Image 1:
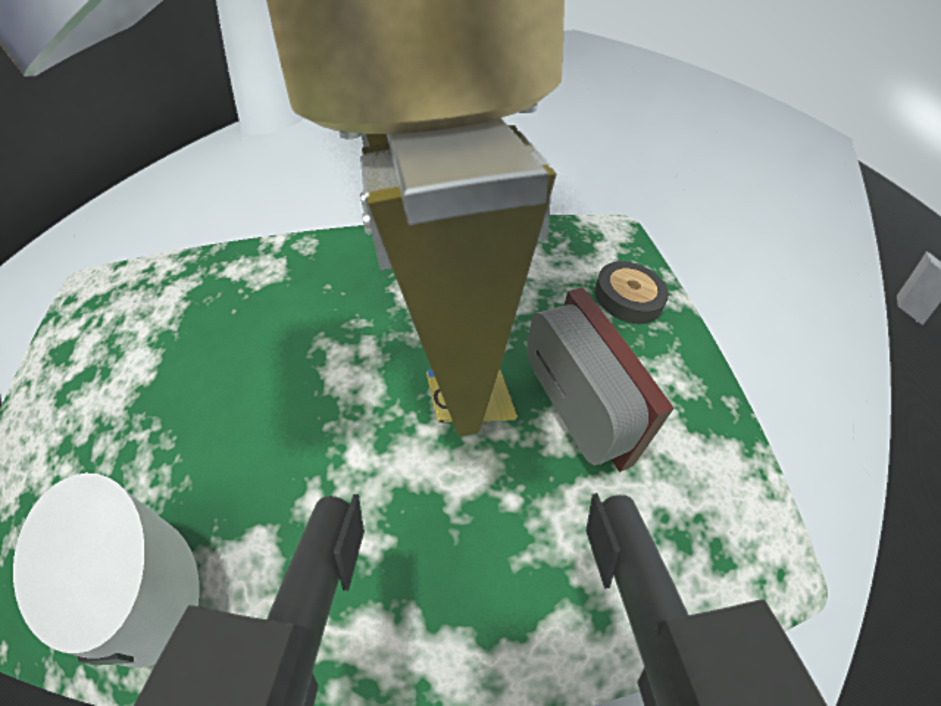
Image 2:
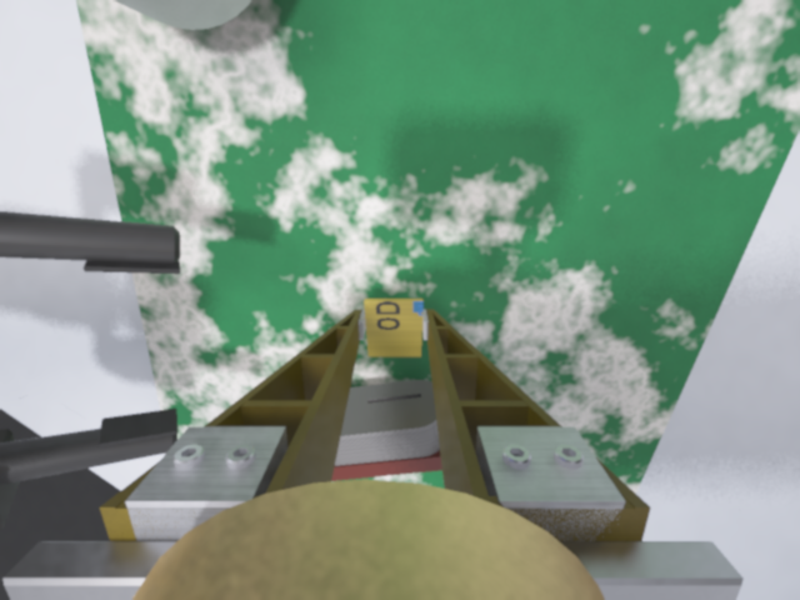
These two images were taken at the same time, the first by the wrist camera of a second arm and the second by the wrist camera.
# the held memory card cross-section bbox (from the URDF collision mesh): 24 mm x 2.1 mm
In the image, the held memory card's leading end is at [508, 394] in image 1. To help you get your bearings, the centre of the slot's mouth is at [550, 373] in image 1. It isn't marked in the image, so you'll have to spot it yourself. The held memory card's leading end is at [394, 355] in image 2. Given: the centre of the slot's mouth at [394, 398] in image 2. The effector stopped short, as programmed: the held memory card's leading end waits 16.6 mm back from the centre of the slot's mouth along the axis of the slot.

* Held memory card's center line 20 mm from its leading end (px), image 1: [461, 394]
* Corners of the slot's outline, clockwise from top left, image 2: [367, 399], [421, 393], [421, 397], [367, 403]
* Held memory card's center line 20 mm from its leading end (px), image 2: [394, 322]
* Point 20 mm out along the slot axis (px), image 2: [386, 360]
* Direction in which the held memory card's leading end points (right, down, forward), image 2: [0.00, 0.80, 0.61]
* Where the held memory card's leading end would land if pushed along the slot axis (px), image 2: [400, 385]
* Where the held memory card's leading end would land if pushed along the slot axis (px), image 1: [543, 382]
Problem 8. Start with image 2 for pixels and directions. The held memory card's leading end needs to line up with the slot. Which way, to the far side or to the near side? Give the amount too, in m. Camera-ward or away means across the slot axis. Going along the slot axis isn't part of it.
0.0089 m to the near side
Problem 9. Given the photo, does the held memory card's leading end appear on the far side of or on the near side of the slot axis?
Far side
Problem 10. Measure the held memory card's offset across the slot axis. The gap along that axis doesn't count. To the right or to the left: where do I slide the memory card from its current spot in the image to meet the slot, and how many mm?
To the left, 3.9 mm
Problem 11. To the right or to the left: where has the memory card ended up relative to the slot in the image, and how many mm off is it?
To the right, 3.9 mm
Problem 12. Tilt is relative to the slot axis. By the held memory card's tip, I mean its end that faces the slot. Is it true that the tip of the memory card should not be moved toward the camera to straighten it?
No
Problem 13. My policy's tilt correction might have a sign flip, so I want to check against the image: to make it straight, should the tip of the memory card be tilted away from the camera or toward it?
The tip should be tilted toward the camera.
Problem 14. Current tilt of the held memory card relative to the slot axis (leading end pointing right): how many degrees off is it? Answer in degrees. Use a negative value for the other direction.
-7
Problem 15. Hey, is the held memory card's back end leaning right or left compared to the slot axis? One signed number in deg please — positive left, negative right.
-7
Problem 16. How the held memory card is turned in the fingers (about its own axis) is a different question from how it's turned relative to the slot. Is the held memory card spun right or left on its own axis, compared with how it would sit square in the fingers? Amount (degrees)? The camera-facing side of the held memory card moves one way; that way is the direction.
0°
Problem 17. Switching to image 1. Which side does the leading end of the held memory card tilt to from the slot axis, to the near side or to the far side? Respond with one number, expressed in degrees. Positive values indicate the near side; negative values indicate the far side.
-8
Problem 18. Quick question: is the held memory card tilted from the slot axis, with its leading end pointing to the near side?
No
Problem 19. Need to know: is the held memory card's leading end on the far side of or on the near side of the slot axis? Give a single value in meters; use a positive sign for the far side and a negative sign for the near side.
0.0093
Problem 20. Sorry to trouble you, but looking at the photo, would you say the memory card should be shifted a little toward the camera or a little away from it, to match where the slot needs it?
toward
